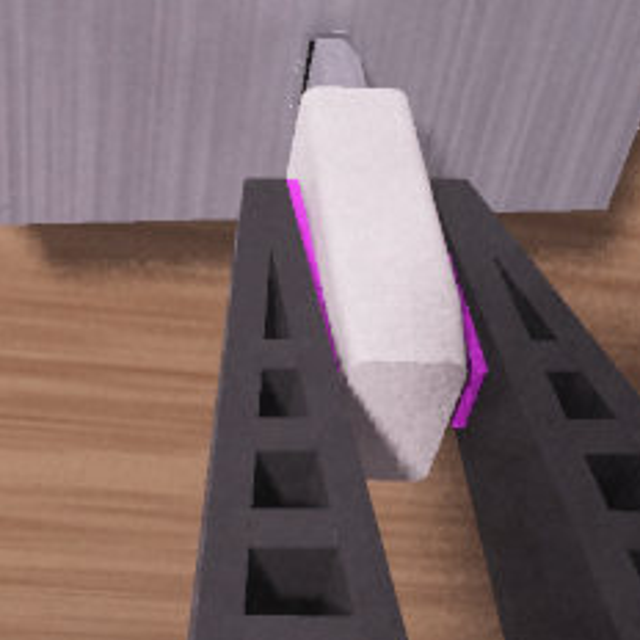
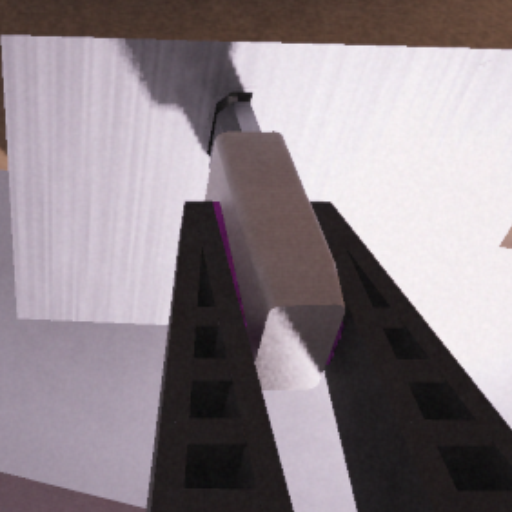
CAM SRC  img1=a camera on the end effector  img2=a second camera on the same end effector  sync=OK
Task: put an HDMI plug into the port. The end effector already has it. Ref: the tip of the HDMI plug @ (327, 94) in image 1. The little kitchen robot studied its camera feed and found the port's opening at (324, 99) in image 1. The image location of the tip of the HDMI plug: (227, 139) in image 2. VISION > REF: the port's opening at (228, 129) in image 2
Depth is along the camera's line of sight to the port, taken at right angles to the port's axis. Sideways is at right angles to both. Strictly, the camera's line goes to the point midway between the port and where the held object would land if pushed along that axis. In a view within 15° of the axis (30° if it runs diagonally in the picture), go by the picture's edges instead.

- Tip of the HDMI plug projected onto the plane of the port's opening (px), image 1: (325, 89)
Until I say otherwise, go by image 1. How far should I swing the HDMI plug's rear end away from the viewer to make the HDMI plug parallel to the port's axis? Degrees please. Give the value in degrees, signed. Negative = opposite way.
-2.2
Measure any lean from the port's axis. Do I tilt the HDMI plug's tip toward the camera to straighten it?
No.
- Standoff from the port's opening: 1 mm
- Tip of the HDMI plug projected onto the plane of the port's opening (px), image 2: (226, 135)
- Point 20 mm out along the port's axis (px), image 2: (243, 229)
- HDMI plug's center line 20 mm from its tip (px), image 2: (257, 232)
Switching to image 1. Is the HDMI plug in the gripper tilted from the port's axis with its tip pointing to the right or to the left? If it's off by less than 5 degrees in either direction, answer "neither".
Right
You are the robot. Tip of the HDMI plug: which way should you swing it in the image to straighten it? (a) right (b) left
b
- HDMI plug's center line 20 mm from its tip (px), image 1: (355, 240)
